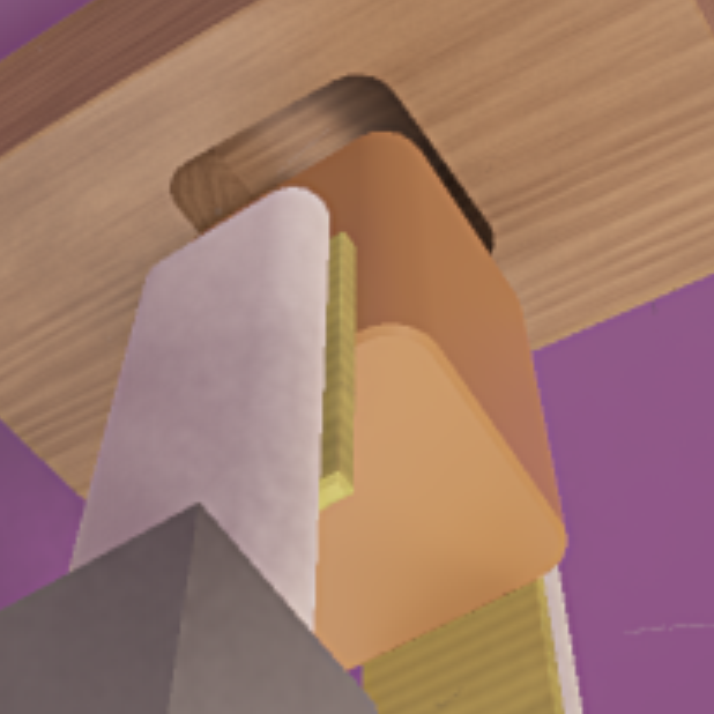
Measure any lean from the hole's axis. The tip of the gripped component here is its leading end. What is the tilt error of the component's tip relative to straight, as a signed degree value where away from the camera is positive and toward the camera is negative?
+11°

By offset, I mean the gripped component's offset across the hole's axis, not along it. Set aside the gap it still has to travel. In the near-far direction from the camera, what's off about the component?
It's too far from the camera.

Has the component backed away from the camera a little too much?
Yes

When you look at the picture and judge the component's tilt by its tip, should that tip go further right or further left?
The tip should go further right.

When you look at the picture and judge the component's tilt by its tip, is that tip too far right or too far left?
The tip is too far left.

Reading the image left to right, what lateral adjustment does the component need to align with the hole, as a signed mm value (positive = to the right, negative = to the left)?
-3.7 mm
